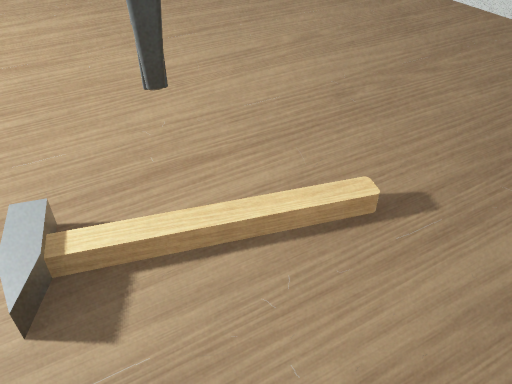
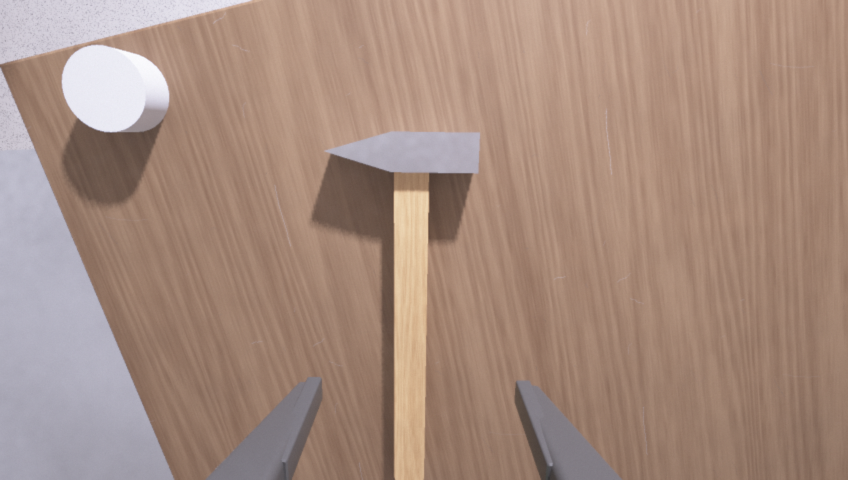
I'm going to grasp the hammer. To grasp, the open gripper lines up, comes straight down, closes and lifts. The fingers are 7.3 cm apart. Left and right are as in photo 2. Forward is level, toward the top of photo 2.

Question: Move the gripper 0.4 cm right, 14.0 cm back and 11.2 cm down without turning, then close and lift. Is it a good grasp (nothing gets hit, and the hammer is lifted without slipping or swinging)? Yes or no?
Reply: No

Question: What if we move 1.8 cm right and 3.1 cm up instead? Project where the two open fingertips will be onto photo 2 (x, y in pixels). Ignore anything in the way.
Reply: (357, 443) and (590, 446)

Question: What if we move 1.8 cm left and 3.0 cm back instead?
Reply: (281, 455) and (465, 458)

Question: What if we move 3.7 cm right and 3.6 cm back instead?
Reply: (421, 469) and (603, 472)

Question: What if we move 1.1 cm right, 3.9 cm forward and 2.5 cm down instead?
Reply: (358, 270) and (534, 273)
